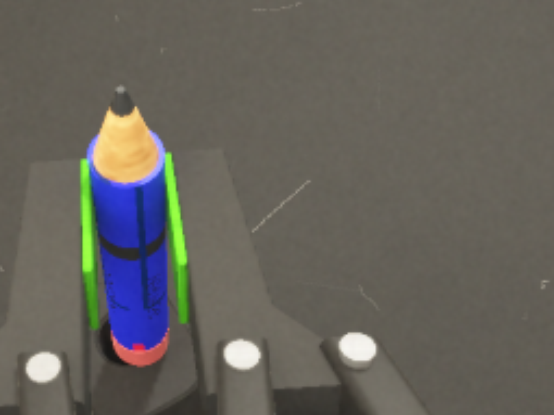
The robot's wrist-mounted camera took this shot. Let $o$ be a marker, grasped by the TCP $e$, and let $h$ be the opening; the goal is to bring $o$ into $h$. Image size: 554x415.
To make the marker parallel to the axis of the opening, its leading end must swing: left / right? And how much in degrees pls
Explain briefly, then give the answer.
Leading end at (140, 340)
50 mm back along its center line: (132, 232)
If it were straight, that would be at (106, 226)
The difference has a component of 22.5 px right
At about 5.17 px/mm, that's 22.5 / 5.17 = 4.4 mm
Its top leans asin(4.4 / 50) = 5° that way, so its leading end points left
So: right, 5°
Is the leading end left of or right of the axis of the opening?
right
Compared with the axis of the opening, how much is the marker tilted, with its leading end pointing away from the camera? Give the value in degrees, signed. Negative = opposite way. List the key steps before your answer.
Leading end at (140, 340)
50 mm back along its center line: (132, 232)
If it were straight, that would be at (106, 226)
The difference has a component of 12.7 px toward the camera
At about 4.41 px/mm, that's 12.7 / 4.41 = 2.9 mm
Its top leans asin(2.9 / 50) = 3° that way, so its leading end points away from the camera
So: 3
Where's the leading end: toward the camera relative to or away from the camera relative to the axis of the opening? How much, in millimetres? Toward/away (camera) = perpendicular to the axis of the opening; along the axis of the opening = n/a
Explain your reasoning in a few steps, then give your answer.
Leading end at (140, 340), opening at (126, 335)
Gap along the axis ≈ 2.5 mm
Pushed straight in, it lands at (141, 344)
Its miss has a component of 13.6 px toward the camera
Scale that way ≈ 3.92 px/mm
Offset = 13.6 / 3.92 = 3.5 mm
So: toward, 3.5 mm
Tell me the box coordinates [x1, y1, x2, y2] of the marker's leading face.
[117, 318, 163, 363]
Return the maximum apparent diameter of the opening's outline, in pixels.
57 px
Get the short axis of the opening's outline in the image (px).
53 px
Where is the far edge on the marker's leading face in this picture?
(133, 318)
